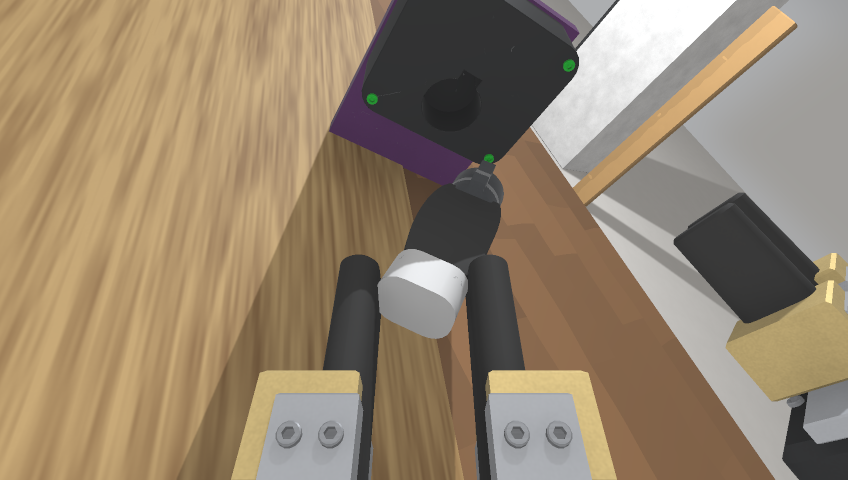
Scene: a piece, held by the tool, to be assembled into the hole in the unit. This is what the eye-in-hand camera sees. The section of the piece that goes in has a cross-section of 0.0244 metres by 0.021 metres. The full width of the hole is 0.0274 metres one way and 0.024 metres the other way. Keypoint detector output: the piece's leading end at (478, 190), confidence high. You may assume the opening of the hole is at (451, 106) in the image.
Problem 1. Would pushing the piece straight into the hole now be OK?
Not yet. Tilt the piece's tail end 17° to the right and 17° further from the camera, pivoting on its tip. Roll it 18° clockwise, as seen from its tail end. Move the piece 7 mm to the left and 25 mm nearer to the camera. Then guide it straight in.
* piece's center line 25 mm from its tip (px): (462, 220)
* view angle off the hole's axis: 31°
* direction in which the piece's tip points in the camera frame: [0.34, -0.52, 0.79]
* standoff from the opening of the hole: 25 mm
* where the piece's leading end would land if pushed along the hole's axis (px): (473, 153)
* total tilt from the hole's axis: 24°
